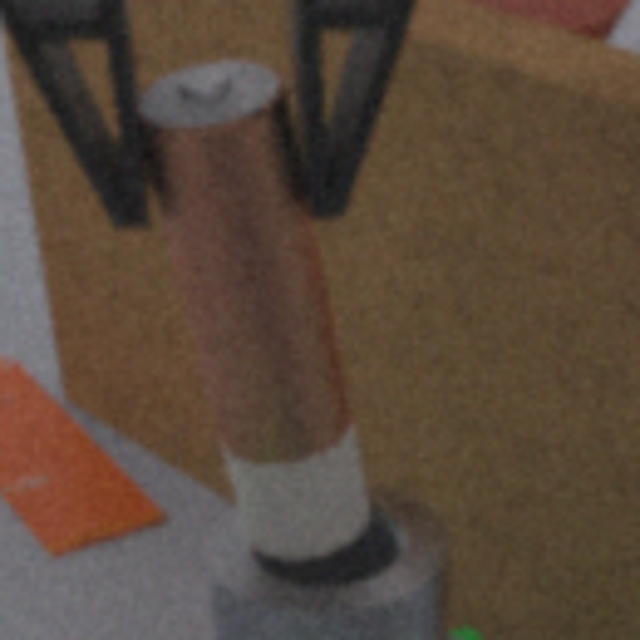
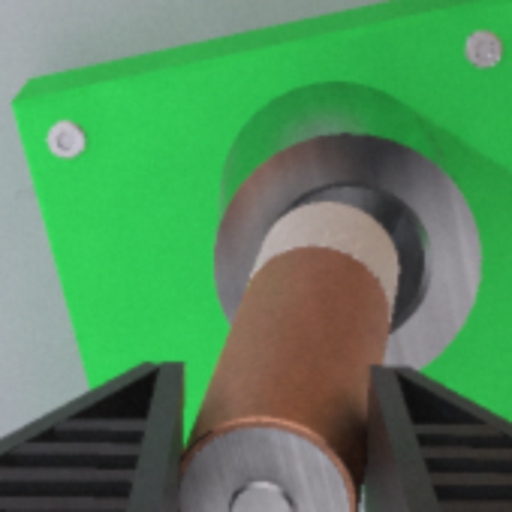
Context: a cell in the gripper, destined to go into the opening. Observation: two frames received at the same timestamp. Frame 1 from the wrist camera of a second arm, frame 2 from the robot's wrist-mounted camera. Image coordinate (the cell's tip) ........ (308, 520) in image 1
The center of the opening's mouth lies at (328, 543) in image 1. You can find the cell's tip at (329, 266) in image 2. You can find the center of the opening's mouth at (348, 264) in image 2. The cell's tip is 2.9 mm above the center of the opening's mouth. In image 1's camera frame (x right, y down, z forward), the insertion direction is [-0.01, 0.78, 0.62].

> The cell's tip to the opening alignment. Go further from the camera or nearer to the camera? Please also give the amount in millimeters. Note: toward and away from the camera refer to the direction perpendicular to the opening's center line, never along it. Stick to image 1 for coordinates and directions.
Nearer, 0.4 mm

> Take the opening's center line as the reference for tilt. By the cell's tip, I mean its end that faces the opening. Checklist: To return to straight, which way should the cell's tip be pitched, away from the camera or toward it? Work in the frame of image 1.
The tip should be pitched 6° toward the camera.

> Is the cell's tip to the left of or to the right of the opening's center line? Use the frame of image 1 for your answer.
Left

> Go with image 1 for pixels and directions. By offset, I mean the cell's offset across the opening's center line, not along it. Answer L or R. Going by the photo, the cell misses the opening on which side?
L

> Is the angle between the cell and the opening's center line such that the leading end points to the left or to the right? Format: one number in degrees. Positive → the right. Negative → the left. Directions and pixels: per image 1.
+7

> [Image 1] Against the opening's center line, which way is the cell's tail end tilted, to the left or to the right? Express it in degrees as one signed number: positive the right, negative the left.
-7

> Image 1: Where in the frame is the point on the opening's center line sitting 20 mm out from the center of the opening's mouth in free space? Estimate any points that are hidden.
(319, 384)

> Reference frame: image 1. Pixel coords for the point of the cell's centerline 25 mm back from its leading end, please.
(263, 329)

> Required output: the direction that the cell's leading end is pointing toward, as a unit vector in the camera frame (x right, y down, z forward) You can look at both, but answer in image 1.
[0.11, 0.70, 0.71]

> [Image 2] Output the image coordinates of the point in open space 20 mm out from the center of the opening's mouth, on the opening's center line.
(358, 323)

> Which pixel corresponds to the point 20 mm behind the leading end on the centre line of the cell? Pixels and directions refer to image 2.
(307, 345)

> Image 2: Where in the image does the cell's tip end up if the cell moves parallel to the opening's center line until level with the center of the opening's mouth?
(328, 259)

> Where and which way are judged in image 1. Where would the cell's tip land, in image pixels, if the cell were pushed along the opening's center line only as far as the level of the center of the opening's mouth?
(309, 542)
